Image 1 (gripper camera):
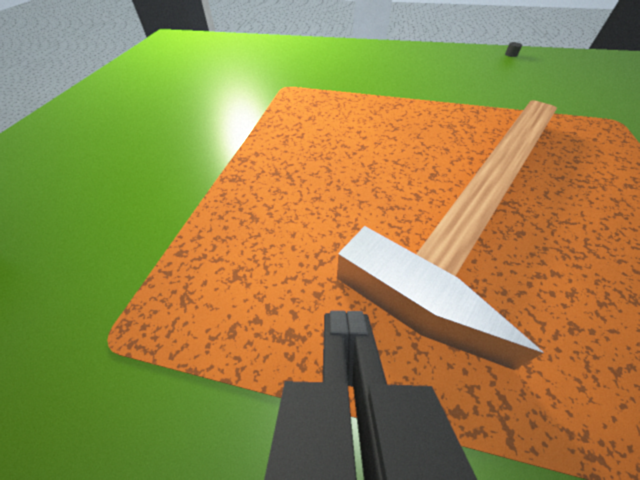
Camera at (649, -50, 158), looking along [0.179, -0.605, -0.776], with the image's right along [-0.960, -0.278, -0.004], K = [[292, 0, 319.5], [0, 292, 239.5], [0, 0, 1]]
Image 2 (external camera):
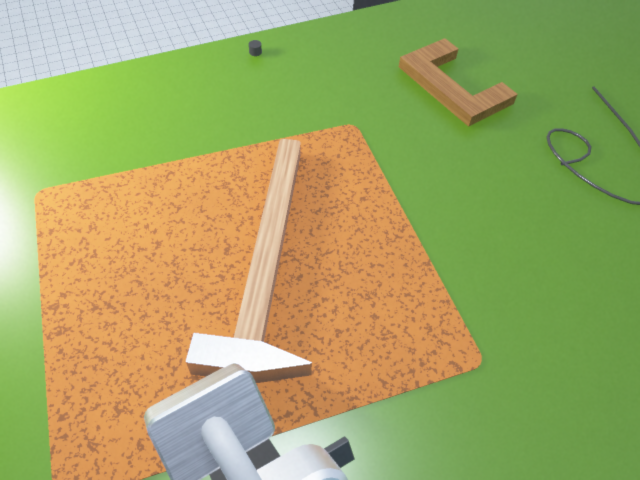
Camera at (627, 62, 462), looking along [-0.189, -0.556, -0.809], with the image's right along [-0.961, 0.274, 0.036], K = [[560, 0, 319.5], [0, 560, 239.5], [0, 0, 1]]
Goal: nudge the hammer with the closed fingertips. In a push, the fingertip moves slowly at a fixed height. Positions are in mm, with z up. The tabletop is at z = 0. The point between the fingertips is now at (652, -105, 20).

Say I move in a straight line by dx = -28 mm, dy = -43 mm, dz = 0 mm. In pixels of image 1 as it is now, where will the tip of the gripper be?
(412, 276)

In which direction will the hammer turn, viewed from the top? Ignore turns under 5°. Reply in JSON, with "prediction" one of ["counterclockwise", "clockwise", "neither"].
{"prediction": "neither"}
